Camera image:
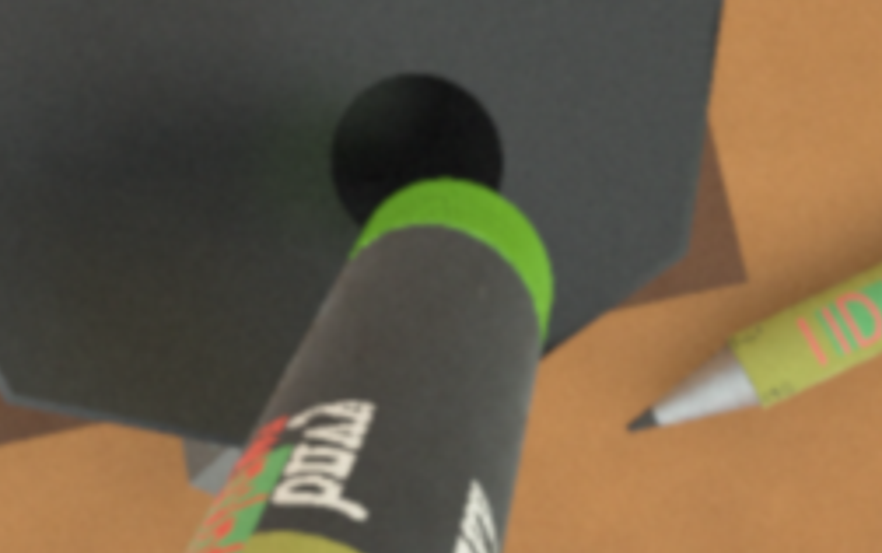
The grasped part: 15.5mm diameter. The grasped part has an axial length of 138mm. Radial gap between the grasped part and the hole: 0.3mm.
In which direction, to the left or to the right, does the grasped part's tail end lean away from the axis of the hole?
left
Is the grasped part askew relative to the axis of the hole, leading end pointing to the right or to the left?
right
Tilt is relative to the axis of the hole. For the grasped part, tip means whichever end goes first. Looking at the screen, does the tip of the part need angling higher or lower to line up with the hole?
Lower
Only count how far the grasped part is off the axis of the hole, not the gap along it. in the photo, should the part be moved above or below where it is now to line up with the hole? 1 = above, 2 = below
1
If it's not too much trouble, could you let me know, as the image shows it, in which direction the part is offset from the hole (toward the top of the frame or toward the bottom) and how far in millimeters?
Toward the bottom of the frame, 5.2 mm
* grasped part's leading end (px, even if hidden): (454, 274)
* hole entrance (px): (416, 161)
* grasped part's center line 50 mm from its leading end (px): (359, 537)
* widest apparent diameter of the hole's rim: 179 px
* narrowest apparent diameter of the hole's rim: 172 px
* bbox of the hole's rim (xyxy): [330, 72, 503, 250]
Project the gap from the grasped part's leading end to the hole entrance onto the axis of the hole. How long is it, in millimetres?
Can't tell exactly when looking along the axis: about 13 to 32 mm. A side view would help.
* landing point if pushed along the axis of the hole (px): (414, 218)
